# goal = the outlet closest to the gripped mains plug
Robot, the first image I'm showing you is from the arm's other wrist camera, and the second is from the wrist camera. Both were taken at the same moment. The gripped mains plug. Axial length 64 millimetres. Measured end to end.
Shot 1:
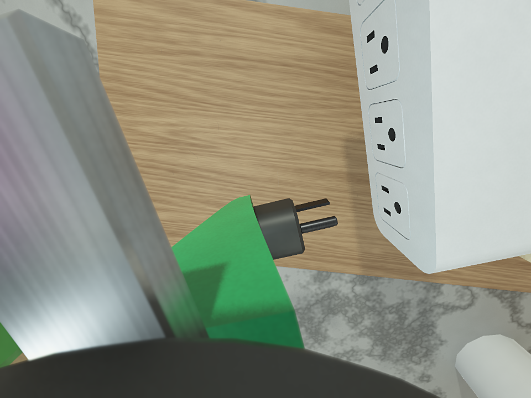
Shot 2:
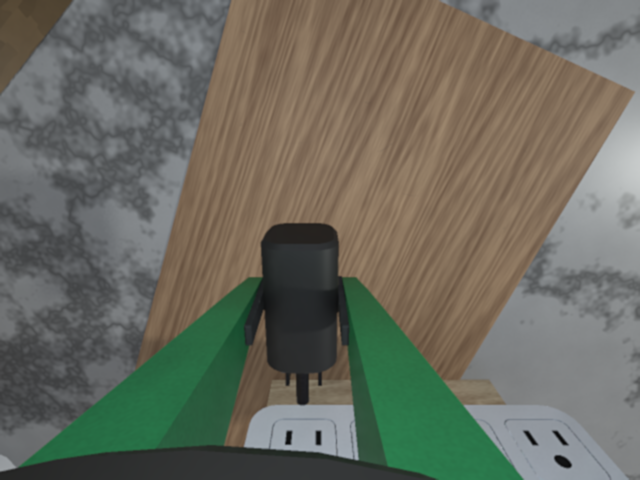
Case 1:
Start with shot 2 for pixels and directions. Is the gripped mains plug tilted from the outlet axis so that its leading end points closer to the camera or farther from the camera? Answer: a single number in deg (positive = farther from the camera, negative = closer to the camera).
0.1
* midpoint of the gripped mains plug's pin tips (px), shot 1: (333, 215)
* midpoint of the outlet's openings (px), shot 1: (391, 203)
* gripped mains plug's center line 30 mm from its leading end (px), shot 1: (275, 228)
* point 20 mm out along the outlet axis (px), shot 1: (351, 212)
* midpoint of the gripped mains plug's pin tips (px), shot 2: (303, 390)
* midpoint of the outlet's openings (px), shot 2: (303, 448)
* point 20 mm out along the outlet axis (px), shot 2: (302, 409)
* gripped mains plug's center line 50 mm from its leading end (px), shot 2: (301, 271)
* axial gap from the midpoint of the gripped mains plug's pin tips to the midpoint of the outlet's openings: 29.1 mm
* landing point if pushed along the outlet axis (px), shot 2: (304, 448)
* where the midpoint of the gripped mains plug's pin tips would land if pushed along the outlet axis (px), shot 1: (391, 202)
